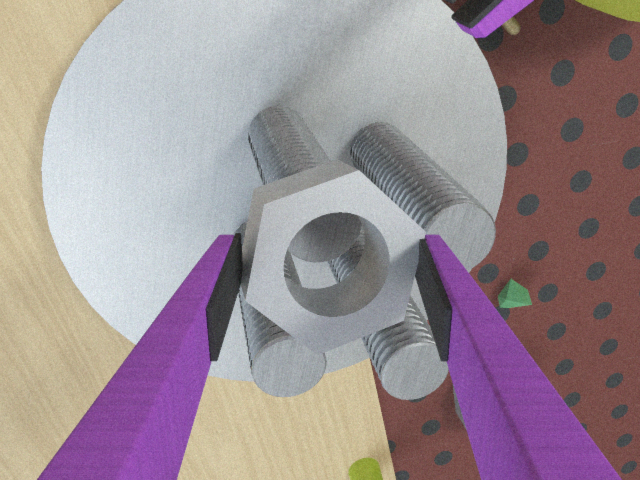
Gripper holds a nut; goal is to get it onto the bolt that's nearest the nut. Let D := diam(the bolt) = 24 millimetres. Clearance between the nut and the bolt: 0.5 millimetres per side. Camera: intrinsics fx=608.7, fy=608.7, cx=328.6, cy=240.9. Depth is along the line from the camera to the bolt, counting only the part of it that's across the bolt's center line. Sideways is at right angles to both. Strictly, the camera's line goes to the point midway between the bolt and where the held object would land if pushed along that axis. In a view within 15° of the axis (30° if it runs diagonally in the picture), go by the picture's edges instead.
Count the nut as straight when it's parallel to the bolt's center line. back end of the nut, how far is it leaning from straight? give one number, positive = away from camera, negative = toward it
-11°
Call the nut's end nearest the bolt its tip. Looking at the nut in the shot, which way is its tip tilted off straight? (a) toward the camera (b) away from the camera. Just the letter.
b
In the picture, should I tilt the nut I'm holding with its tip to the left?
No
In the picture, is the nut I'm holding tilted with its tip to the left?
Yes
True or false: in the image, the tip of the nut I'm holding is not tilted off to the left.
False
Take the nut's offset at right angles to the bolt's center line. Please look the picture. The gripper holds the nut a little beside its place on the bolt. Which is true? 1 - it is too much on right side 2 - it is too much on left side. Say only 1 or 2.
2
